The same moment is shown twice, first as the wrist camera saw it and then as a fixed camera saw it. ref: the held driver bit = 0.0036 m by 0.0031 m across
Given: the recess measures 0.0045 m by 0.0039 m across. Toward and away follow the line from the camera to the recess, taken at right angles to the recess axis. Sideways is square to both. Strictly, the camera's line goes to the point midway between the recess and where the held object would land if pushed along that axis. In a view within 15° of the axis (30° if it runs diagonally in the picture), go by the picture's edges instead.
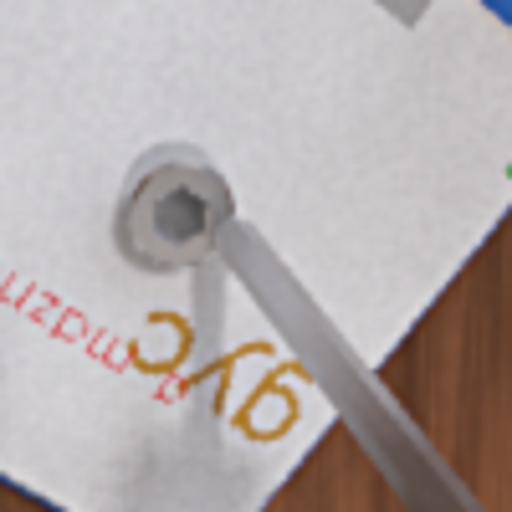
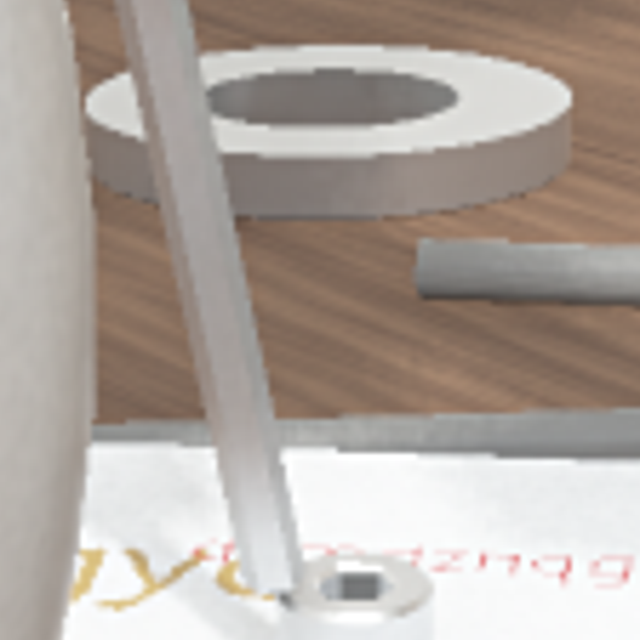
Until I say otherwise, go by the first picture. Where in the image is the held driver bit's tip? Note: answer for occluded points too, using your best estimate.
[232, 234]
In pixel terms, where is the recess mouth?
[182, 217]
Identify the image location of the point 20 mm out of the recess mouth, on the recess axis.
[221, 318]
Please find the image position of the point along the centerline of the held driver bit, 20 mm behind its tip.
[320, 347]
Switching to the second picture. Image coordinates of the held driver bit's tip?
[275, 582]
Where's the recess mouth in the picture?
[354, 582]
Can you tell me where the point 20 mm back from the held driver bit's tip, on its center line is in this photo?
[205, 253]
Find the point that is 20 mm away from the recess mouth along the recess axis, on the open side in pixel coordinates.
[349, 243]
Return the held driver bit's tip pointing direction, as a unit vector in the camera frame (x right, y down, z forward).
[0.21, 0.84, 0.49]
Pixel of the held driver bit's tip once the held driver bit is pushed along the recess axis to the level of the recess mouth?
[276, 588]
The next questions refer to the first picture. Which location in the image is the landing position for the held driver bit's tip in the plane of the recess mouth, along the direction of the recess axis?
[231, 233]
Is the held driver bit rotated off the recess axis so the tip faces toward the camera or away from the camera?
Toward
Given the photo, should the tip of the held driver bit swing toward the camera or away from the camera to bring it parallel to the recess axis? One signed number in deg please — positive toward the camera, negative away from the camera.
-6
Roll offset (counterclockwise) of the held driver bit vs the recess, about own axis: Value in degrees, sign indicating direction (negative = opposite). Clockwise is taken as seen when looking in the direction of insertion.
+12
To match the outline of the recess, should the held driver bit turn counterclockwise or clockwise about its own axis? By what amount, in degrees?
12° clockwise
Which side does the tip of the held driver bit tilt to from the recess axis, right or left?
Left
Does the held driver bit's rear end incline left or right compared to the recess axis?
Right
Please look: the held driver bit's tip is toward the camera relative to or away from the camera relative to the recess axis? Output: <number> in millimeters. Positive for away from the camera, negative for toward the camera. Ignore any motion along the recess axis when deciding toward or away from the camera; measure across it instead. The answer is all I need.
+3
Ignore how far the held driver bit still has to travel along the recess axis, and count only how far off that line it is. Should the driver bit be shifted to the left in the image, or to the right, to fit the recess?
It should be shifted to the left.
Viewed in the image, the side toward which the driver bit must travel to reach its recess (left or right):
Left
